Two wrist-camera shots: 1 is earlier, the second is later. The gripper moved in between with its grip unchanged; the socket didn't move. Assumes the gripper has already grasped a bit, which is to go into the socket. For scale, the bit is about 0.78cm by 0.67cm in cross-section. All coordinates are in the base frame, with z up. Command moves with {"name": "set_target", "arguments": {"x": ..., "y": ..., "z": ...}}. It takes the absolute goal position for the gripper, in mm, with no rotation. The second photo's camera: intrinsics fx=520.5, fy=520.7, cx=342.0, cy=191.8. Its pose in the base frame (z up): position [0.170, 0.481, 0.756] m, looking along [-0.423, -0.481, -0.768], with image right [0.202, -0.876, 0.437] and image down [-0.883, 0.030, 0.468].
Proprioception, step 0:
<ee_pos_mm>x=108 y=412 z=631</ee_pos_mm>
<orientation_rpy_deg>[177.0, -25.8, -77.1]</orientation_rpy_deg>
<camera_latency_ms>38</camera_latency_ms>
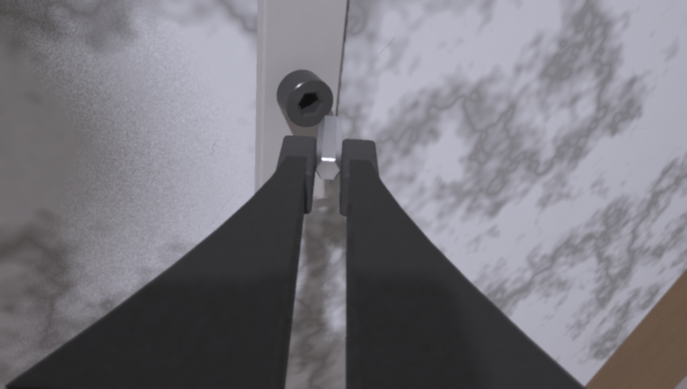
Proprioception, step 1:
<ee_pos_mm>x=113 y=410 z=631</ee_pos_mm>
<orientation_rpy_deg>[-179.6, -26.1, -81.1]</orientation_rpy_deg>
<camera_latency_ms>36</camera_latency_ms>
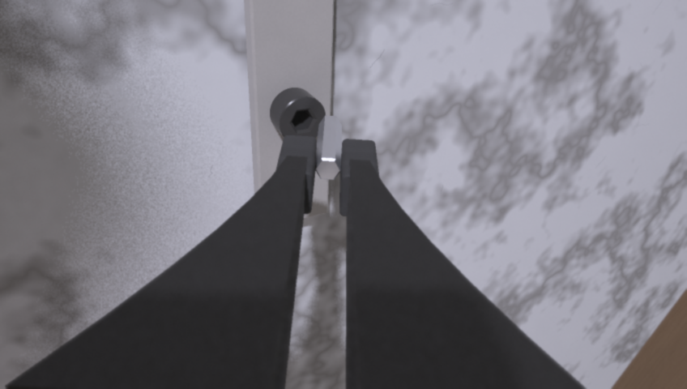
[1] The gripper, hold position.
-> {"name": "set_target", "arguments": {"x": 113, "y": 410, "z": 631}}
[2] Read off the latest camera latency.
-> 36 ms
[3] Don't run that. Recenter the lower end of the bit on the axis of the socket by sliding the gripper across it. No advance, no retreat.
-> {"name": "set_target", "arguments": {"x": 111, "y": 416, "z": 631}}
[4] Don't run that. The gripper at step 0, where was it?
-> x=108 y=412 z=631
